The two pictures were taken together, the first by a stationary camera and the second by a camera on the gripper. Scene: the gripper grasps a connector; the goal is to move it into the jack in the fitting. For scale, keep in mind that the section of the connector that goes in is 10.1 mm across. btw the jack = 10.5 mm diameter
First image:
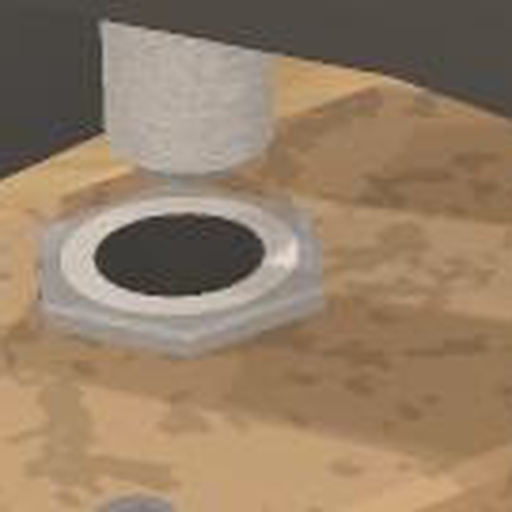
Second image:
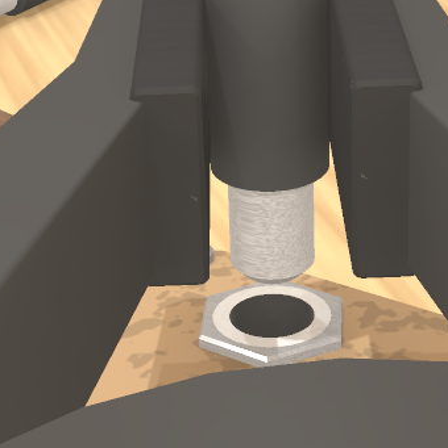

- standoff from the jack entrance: 7.0 mm
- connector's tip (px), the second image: (272, 269)
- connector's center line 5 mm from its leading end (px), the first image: (187, 81)
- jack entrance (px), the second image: (272, 315)
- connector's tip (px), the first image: (190, 154)
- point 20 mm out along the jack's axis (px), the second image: (267, 167)

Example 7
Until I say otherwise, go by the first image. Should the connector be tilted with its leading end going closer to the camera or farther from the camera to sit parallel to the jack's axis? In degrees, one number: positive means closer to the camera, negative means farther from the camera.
0

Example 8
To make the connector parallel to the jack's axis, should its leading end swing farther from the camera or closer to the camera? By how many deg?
0°
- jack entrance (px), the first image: (179, 255)
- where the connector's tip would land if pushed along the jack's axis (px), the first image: (195, 255)

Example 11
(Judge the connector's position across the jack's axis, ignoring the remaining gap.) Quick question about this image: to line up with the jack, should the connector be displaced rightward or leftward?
It should be displaced leftward.

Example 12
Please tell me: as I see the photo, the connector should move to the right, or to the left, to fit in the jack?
To the left
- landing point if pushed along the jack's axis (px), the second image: (274, 319)

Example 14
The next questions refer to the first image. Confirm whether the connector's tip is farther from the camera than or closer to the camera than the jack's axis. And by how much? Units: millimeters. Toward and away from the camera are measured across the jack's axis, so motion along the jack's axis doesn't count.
closer, 0.2 mm

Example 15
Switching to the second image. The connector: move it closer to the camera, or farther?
Farther
